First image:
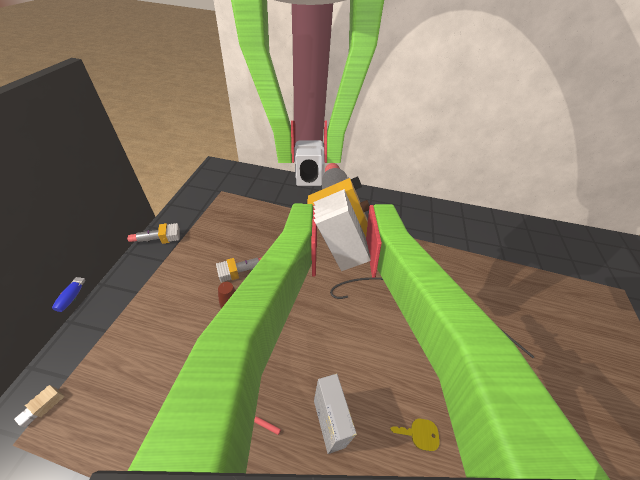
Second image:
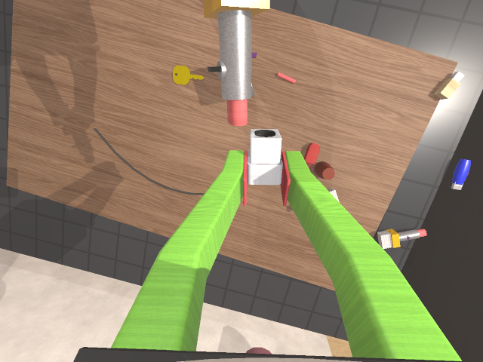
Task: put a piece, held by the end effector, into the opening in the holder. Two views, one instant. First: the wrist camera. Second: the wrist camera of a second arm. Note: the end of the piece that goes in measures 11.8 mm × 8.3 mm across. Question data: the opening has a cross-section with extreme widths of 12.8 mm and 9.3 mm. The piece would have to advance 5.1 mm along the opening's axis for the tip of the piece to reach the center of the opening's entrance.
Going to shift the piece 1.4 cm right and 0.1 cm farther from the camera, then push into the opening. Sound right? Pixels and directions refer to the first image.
No. That move goes the wrong way. Twist the piece 25° clockwise, as seen from its tail end. Move the piece 1.4 cm left and 0.1 cm farther from the camera. Then guide it straight in.
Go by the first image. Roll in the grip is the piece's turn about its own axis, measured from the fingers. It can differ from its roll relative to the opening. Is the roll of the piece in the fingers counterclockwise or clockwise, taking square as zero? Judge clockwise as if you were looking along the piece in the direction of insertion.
Counterclockwise
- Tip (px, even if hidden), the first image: (333, 172)
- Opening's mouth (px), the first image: (309, 171)
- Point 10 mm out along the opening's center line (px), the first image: (308, 177)
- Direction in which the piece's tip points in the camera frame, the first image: [-0.02, -0.56, 0.83]
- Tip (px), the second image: (237, 123)
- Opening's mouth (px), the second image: (265, 133)
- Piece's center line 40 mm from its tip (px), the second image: (234, 25)
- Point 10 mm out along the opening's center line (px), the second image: (265, 112)
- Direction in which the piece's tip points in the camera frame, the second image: [0.02, 0.89, 0.46]
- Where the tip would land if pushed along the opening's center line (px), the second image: (237, 133)
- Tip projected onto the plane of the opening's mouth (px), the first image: (333, 169)
